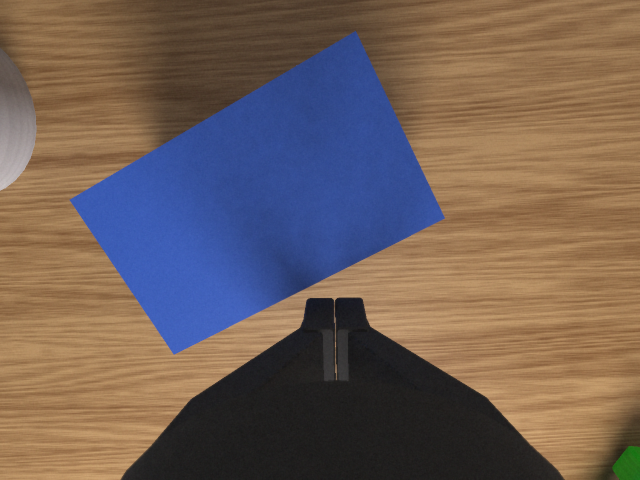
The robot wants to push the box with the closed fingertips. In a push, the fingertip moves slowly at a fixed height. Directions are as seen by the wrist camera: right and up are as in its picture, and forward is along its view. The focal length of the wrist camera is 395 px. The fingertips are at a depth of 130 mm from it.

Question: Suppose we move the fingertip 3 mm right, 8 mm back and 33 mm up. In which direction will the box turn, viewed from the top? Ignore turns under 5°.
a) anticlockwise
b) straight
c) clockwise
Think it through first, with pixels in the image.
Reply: The push goes from (335, 323) to (345, 221).
In the image, it goes mostly up.
The center of mass is at (272, 195). Projected to the push's height, it's at (265, 201).
The push's line passes right of the center of mass.
Pushing up, right of the center of mass, turns it counterclockwise.
Answer: a
